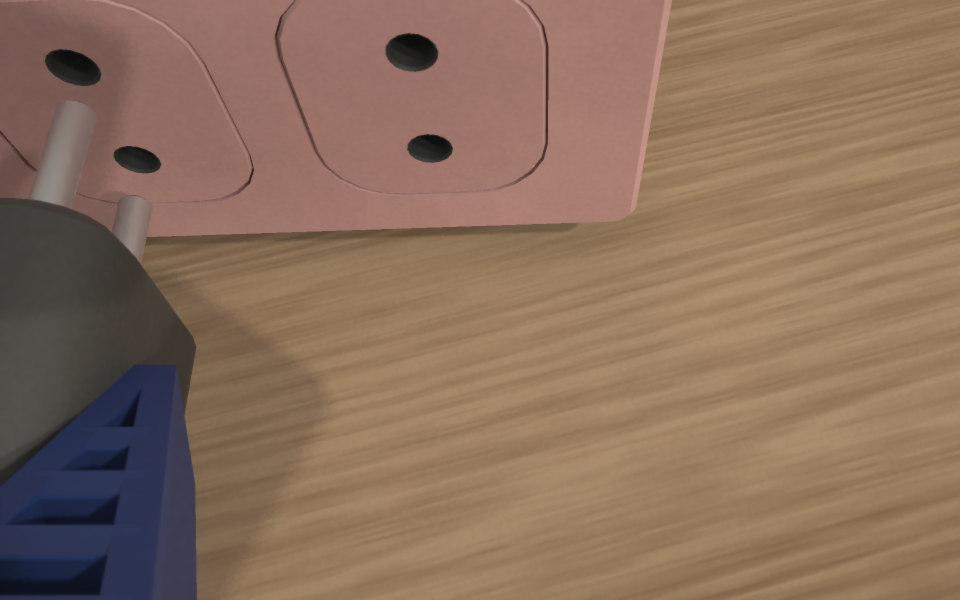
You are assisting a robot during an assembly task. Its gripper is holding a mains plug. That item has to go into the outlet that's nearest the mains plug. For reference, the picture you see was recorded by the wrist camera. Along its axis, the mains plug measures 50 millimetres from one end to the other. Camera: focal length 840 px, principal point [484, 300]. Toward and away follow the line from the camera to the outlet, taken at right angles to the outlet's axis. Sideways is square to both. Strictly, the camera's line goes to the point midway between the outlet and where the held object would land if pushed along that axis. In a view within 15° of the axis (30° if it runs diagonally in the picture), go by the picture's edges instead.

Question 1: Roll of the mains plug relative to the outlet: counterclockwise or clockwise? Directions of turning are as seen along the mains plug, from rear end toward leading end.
clockwise
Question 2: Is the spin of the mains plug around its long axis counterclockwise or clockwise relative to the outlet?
clockwise
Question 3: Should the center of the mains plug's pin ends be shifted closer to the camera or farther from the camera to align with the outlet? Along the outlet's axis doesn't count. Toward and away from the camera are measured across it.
farther
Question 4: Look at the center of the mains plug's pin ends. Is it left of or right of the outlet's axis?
right
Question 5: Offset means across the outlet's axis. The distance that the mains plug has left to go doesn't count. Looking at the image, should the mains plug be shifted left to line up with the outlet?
Yes
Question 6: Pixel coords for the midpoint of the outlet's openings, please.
[107, 117]
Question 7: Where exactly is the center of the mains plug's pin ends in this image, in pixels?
[109, 159]
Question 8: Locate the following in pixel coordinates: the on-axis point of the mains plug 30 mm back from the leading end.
[52, 378]
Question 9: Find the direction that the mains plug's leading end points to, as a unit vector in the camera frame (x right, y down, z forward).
[0.00, -0.89, 0.47]
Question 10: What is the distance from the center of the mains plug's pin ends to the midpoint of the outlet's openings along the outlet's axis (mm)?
10.0 mm
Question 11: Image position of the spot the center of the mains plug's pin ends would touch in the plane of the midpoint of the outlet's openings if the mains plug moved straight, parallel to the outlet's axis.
[124, 98]
